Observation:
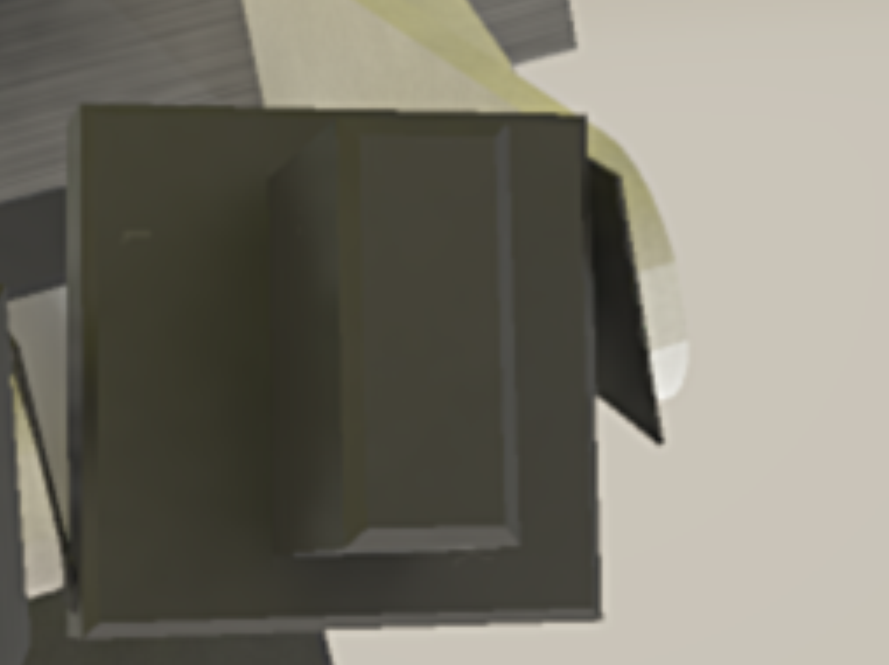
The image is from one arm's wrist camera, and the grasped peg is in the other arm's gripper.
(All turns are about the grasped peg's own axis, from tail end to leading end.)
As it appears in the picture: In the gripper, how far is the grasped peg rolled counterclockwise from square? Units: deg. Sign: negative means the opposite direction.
-16

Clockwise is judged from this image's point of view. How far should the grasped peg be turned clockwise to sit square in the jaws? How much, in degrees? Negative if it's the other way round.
-16

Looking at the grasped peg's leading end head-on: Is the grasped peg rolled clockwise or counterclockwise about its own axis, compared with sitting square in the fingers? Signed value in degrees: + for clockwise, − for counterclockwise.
16
